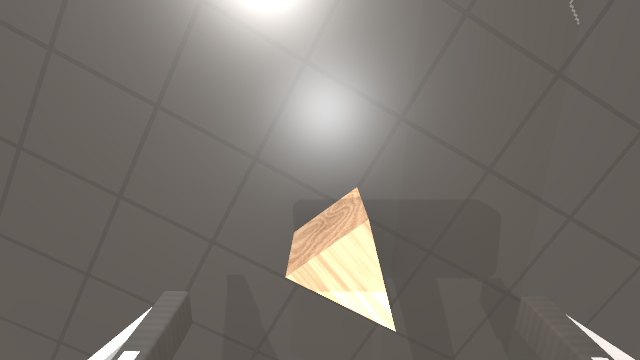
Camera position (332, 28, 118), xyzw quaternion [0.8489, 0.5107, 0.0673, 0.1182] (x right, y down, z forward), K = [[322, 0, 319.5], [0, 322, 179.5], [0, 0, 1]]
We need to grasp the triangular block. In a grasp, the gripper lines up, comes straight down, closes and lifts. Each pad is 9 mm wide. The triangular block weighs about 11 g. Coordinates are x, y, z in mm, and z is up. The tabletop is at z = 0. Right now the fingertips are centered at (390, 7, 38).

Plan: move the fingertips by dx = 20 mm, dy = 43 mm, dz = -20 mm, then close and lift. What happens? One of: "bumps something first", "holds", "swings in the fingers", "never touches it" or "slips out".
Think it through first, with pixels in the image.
Open fingertips: (349, 264) and (621, 267)
Their height above the table: 18 mm
Way in: a finger hits the triangular block at (351, 301).
Answer: bumps something first

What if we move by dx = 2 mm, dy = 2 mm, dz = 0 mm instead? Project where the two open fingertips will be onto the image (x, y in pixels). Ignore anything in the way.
(201, 308) and (526, 313)

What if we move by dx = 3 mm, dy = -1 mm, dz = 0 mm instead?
(193, 316) and (516, 321)
